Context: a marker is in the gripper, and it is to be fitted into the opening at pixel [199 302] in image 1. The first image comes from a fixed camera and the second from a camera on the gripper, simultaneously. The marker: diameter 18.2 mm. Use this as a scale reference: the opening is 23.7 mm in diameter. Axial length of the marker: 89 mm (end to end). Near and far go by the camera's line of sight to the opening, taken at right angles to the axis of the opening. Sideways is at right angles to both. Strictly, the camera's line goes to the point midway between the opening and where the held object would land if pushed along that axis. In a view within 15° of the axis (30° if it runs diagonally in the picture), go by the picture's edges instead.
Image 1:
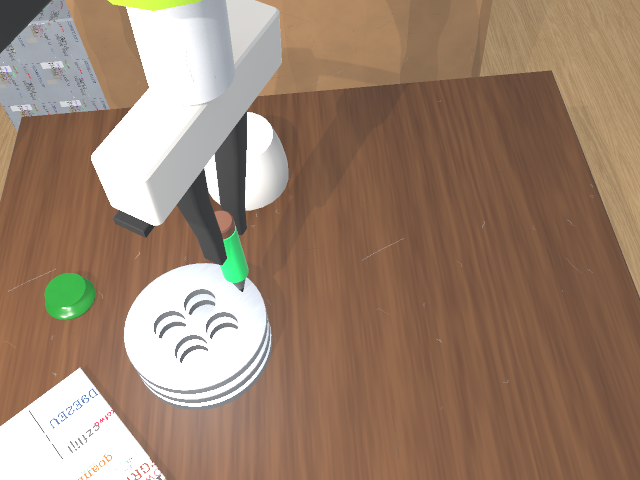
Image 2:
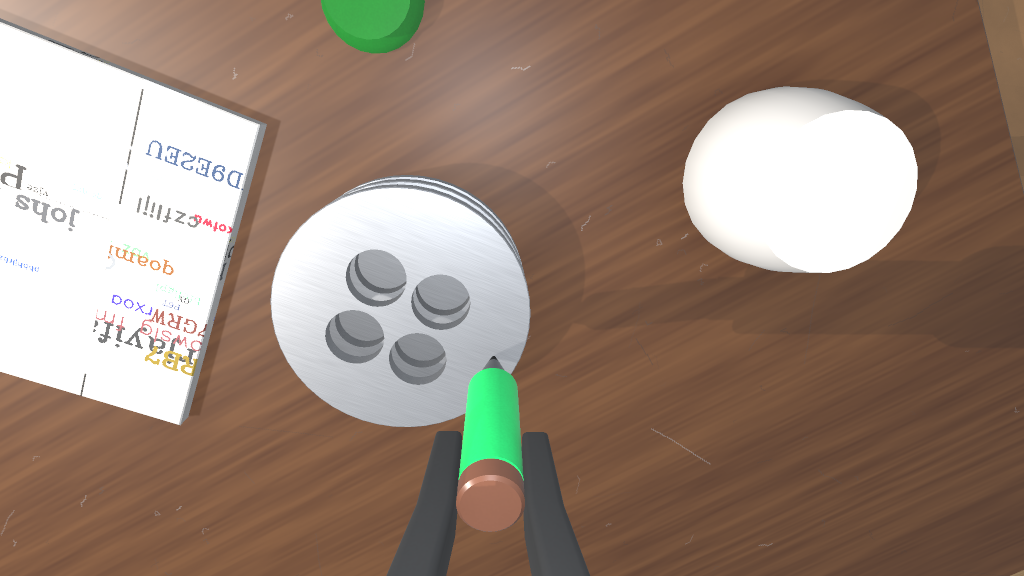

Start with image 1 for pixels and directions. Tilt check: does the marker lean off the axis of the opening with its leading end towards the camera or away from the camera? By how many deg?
1° away
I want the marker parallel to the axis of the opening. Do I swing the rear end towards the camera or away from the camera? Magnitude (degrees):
1° away
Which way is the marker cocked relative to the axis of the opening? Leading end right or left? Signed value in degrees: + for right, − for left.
1
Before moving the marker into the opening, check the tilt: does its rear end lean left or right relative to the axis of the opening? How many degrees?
1° left
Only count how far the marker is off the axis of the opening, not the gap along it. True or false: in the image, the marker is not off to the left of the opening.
True
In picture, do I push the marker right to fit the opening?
No
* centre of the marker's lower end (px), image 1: [242, 290]
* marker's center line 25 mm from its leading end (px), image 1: [236, 273]
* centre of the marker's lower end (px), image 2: [493, 357]
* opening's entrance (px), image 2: [440, 302]
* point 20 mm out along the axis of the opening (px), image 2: [437, 321]
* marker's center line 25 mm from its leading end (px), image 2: [493, 387]
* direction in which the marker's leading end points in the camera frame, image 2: [-0.02, -0.32, 0.95]
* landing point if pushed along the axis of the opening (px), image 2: [493, 356]
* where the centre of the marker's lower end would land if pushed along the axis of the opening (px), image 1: [242, 291]
